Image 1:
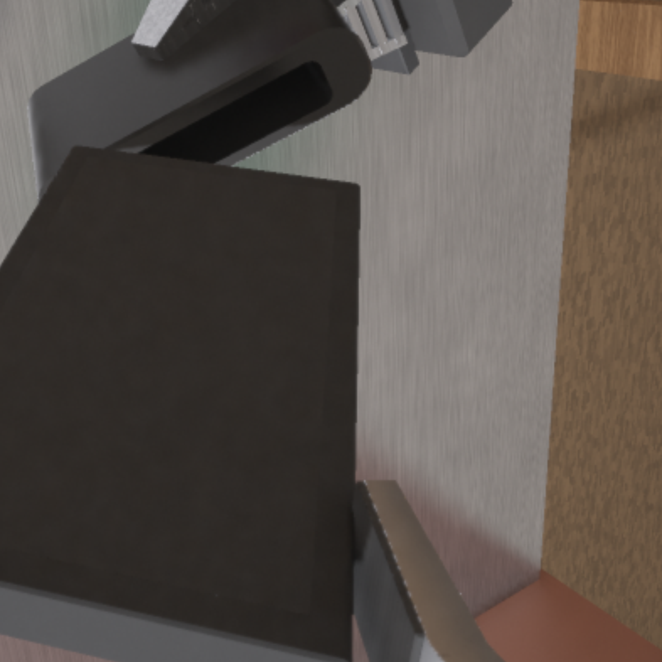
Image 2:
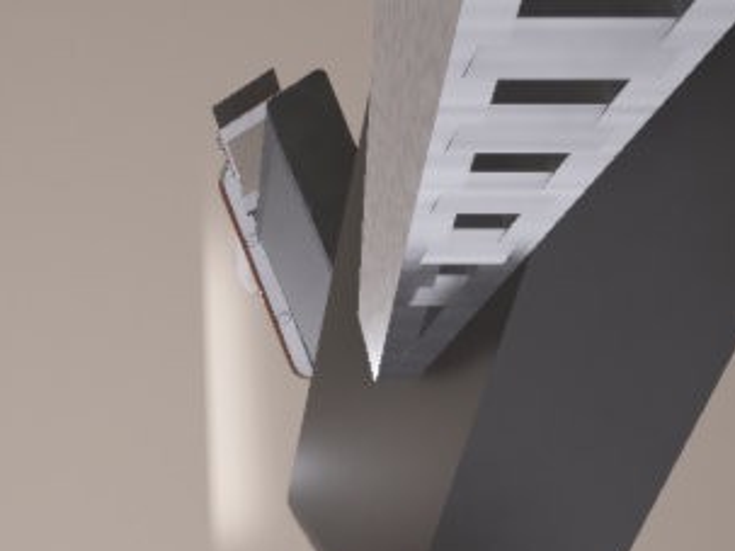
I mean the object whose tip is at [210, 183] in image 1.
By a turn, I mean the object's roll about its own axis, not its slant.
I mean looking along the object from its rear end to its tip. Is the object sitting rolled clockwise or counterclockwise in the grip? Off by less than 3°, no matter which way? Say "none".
none
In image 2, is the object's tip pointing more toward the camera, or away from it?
toward
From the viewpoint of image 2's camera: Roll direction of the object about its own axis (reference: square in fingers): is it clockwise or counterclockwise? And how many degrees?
1.1° counterclockwise
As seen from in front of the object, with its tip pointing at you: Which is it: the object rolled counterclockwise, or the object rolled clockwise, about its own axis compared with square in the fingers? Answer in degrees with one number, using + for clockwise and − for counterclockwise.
-1.1
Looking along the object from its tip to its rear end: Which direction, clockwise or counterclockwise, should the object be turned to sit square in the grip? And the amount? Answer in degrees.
1.1° clockwise
